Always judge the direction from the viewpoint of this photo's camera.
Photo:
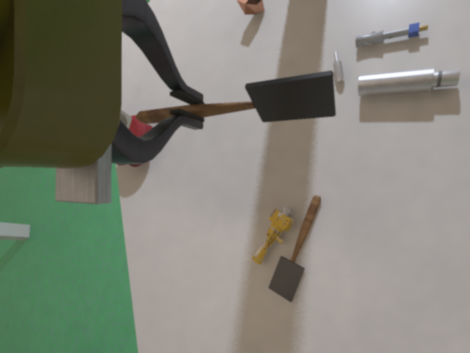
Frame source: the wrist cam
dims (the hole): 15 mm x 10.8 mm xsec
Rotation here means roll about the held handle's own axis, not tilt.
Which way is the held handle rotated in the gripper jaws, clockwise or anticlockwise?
Clockwise

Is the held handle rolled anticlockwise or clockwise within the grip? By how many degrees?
22° clockwise
